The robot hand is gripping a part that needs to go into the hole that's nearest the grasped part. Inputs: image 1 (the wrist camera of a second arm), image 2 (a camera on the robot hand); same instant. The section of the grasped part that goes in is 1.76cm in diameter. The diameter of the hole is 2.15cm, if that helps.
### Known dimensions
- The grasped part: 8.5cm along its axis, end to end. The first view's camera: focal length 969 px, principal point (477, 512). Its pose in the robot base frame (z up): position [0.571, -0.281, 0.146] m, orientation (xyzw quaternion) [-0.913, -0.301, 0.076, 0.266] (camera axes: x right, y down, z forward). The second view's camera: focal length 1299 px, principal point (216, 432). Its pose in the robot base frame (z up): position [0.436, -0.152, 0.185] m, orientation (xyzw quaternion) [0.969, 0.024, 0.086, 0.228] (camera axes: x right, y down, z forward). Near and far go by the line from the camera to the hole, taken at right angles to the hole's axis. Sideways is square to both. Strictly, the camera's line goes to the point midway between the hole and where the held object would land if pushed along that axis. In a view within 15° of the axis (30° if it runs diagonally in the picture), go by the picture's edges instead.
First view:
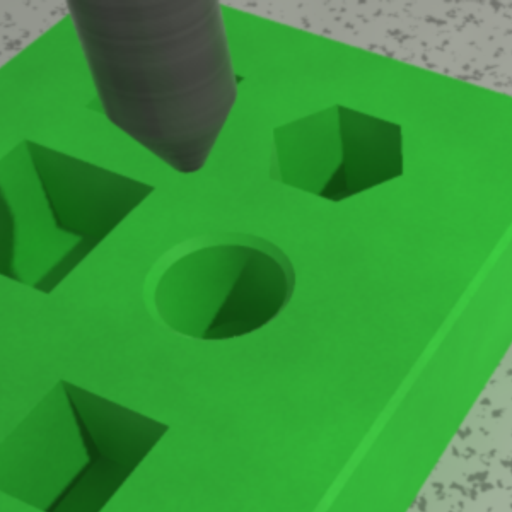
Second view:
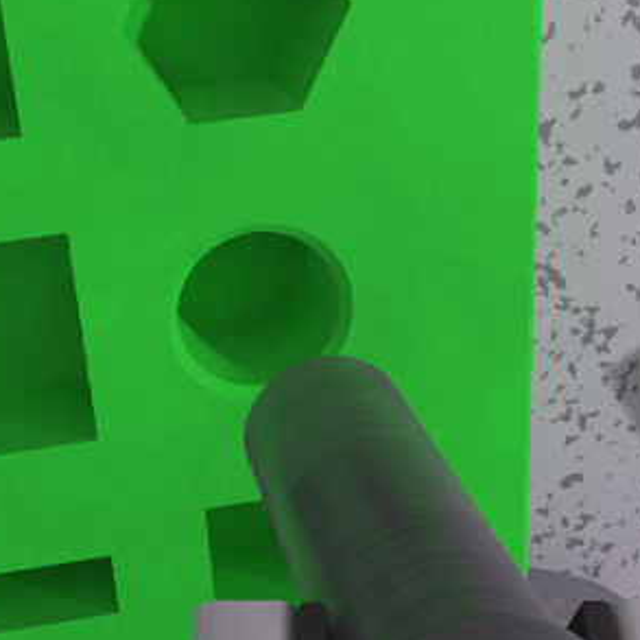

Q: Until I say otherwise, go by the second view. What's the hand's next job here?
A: It's lined up and straight, so push it straight in.

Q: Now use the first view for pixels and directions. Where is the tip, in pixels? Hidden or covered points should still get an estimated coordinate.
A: (188, 161)

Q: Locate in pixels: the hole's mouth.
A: (219, 283)

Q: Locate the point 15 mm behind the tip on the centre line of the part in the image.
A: (161, 63)

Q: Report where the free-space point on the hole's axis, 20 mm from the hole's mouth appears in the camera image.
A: (191, 182)

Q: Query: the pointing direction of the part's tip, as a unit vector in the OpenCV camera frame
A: [-0.02, 0.53, 0.85]

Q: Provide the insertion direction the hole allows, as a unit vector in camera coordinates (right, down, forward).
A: [-0.02, 0.53, 0.85]

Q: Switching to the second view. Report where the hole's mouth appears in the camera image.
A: (260, 315)

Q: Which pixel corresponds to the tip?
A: (303, 390)

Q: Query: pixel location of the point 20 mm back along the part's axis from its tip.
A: (347, 474)

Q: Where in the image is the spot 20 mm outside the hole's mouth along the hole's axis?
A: (293, 378)

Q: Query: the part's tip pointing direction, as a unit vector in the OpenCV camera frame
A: [-0.16, -0.45, 0.88]

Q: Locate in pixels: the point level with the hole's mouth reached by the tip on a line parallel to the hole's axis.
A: (264, 313)

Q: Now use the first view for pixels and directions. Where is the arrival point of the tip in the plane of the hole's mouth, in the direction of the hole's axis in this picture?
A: (222, 284)
